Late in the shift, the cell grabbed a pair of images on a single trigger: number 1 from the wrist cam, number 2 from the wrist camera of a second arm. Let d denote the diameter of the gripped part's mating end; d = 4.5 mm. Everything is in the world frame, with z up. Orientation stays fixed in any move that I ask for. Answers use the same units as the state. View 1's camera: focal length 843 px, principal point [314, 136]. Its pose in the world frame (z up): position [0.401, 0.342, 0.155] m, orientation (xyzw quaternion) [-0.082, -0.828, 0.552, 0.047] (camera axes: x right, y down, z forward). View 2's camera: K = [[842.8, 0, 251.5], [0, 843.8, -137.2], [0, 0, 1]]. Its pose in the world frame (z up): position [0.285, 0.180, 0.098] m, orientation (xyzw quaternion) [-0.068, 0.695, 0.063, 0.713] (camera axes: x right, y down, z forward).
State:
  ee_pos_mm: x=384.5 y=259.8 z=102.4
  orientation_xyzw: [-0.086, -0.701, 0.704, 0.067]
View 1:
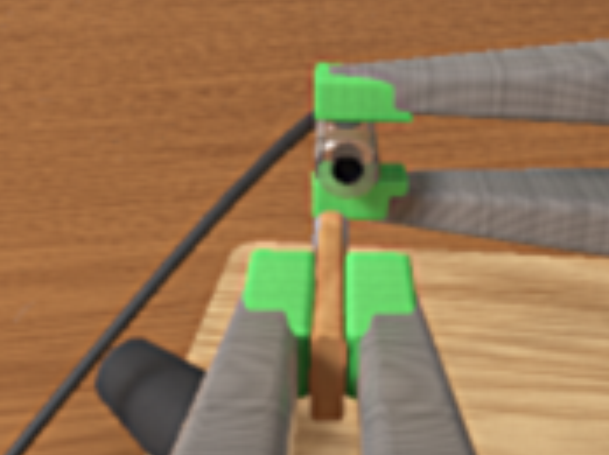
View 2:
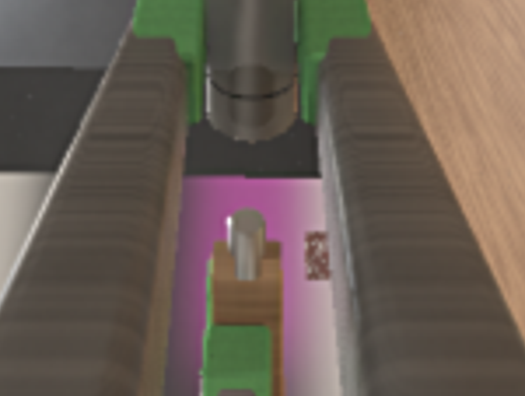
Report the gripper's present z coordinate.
102.4 mm
